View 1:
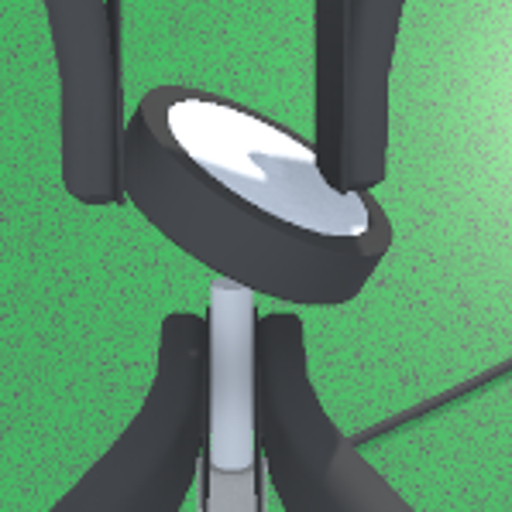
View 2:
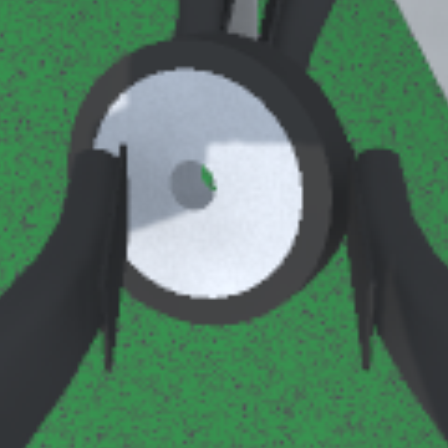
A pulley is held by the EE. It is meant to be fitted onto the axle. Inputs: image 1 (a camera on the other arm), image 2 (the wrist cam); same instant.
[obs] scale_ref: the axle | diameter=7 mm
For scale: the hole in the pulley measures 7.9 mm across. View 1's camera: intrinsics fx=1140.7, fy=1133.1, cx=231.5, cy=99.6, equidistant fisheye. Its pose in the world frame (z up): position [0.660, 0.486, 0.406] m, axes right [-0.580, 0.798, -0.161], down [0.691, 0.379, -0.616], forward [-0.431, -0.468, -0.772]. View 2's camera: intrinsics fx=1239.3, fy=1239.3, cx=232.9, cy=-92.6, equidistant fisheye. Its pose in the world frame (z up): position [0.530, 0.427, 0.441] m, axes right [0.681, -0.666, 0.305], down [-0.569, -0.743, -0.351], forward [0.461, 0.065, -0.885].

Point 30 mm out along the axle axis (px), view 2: (226, 244)
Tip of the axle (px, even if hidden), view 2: (227, 142)
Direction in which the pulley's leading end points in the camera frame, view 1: [-0.48, 0.83, 0.29]
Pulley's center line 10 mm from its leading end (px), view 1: (268, 167)
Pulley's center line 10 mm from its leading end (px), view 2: (193, 185)
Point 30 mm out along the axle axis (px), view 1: (231, 101)
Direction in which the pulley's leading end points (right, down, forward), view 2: [0.43, -0.02, 0.90]
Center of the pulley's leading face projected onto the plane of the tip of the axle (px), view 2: (223, 135)
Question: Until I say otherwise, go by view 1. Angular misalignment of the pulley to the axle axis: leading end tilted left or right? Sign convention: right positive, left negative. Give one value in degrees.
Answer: -29
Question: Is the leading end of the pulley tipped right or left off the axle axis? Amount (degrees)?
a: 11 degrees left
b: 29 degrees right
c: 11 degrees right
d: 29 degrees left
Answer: d
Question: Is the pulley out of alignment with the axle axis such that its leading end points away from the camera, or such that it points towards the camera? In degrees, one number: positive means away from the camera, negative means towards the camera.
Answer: +12
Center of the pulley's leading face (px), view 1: (237, 217)
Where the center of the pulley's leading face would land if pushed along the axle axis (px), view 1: (237, 285)
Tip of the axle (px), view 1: (231, 283)
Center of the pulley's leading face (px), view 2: (222, 171)
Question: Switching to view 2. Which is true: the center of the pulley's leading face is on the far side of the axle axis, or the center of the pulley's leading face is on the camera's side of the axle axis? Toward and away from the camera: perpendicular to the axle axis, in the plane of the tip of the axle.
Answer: Camera's side
